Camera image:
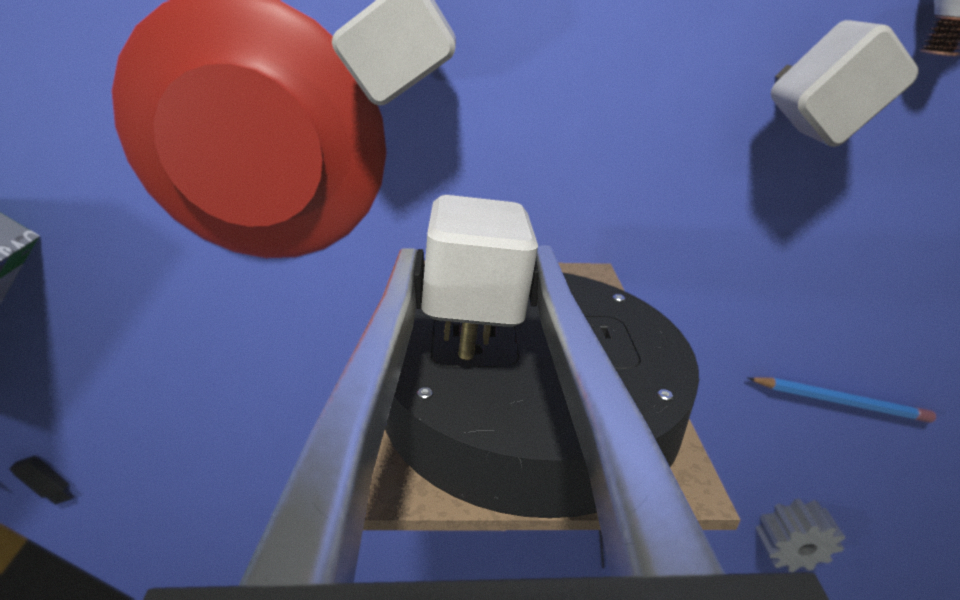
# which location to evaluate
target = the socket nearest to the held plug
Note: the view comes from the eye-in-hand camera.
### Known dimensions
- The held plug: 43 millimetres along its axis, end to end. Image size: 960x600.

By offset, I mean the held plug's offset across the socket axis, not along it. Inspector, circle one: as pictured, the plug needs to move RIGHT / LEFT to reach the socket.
Right

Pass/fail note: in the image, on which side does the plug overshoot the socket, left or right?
Left

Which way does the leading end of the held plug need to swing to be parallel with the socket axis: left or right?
Right

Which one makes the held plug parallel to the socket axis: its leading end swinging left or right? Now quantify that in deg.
Right, 5 degrees

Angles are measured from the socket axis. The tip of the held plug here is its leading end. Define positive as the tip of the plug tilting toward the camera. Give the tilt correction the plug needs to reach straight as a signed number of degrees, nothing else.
-4

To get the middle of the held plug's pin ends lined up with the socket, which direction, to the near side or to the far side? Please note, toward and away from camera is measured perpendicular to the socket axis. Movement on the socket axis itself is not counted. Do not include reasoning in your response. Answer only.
Far side

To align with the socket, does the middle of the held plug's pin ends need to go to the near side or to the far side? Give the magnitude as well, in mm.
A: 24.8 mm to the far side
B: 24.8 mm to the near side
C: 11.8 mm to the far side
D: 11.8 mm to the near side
C

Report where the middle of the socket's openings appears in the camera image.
(474, 338)

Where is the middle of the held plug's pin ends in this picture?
(465, 346)

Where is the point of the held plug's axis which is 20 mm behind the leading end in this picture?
(473, 289)

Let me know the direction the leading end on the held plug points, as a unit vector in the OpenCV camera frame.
[-0.12, 0.89, 0.44]

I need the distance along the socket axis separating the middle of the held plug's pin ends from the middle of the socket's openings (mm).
5.2 mm

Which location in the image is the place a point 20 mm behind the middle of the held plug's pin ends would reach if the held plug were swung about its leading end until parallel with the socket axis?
(467, 291)

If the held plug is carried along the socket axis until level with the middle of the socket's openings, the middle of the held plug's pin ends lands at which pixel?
(465, 359)
